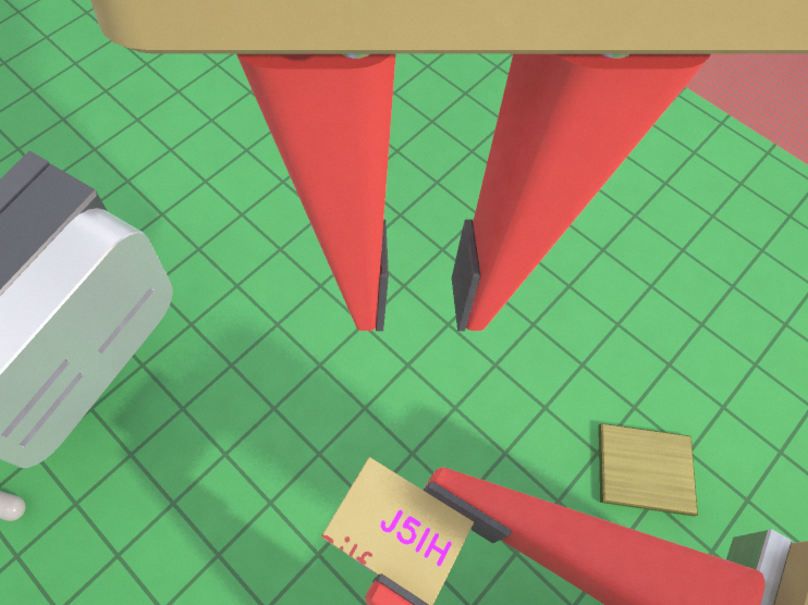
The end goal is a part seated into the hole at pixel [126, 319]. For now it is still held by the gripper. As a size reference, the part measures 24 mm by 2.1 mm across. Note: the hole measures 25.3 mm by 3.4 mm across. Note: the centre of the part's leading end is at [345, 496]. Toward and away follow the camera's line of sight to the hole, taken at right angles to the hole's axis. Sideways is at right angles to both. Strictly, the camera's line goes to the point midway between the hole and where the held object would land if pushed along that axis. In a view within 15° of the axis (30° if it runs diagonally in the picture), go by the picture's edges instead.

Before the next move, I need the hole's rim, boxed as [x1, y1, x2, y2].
[97, 286, 154, 354]
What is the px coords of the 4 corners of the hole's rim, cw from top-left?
[151, 286], [154, 290], [101, 354], [97, 350]
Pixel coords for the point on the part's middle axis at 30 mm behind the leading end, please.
[445, 560]
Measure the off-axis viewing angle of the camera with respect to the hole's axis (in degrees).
63°
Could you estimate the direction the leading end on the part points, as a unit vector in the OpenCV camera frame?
[-0.85, -0.48, 0.21]
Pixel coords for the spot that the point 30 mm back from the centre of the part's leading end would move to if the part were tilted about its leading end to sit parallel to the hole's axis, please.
[445, 560]
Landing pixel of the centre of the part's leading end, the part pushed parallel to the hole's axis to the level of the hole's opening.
[97, 336]
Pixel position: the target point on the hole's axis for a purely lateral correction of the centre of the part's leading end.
[363, 468]
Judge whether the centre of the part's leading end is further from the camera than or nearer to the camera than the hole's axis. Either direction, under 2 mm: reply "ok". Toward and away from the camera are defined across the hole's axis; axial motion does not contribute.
nearer
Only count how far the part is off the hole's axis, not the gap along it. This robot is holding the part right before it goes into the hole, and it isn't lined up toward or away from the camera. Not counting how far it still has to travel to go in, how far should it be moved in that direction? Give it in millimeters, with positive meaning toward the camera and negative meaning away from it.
-9 mm
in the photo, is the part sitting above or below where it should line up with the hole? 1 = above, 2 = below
2
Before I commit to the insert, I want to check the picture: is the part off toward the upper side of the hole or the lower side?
It's off toward the lower side in the picture.
